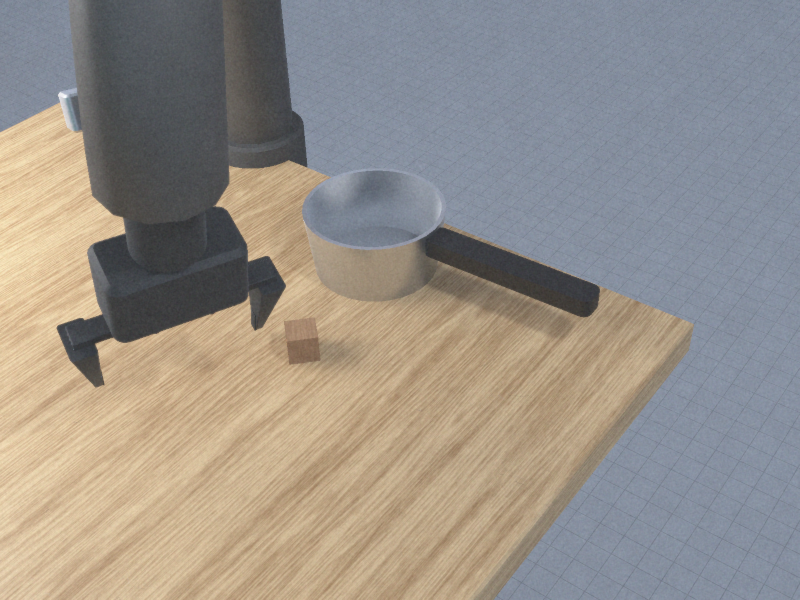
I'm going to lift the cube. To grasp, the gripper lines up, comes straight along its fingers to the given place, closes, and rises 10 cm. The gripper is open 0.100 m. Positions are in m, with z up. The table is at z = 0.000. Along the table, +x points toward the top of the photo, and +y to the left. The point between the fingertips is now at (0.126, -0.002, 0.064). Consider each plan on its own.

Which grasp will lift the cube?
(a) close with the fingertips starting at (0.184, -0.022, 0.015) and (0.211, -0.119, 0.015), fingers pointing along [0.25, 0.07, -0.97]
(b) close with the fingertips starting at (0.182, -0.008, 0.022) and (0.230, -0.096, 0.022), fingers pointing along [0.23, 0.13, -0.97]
(a)

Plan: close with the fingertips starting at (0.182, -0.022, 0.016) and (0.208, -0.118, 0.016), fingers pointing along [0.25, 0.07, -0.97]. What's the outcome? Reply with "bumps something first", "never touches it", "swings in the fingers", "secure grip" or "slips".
secure grip

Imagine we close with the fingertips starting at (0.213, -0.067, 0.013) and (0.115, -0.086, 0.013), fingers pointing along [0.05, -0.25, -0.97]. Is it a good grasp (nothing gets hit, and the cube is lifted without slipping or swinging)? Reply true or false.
true

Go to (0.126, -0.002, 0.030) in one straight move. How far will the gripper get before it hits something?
All the way

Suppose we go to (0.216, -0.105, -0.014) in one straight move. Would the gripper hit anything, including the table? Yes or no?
Yes

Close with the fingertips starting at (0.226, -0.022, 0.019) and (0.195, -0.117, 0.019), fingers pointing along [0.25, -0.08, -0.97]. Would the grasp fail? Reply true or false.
true

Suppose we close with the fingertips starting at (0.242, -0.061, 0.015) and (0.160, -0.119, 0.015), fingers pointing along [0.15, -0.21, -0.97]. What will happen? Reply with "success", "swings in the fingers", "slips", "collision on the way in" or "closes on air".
slips

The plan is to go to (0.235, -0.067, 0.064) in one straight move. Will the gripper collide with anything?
No.

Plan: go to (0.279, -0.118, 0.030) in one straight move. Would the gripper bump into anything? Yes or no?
Yes

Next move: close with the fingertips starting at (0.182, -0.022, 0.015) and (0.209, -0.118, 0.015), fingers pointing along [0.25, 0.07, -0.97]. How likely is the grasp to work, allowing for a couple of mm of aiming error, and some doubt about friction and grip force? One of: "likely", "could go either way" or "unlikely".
likely

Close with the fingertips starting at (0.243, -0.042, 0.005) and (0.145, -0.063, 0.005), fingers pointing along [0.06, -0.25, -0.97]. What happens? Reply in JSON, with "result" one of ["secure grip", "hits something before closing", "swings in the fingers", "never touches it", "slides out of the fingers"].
{"result": "never touches it"}

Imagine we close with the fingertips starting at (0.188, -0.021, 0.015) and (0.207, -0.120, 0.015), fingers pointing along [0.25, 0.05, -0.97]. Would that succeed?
Yes

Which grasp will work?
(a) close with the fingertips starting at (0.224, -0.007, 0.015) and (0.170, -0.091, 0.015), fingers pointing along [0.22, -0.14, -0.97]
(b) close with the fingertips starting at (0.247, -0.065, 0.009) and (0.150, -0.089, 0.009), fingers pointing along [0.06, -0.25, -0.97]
(b)
